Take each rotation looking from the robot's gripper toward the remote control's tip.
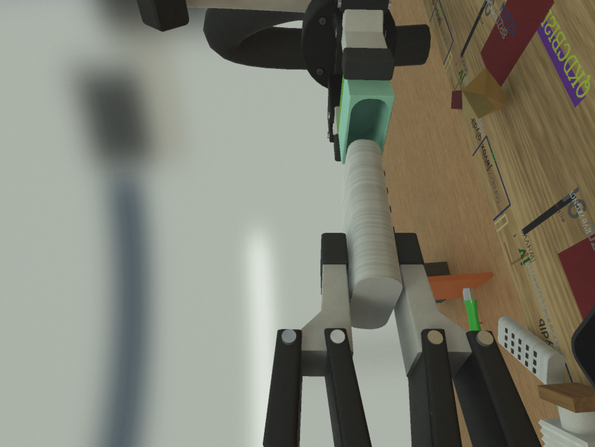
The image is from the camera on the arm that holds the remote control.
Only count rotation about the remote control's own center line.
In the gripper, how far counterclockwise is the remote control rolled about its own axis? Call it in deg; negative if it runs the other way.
-4.6
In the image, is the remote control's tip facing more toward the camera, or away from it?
away
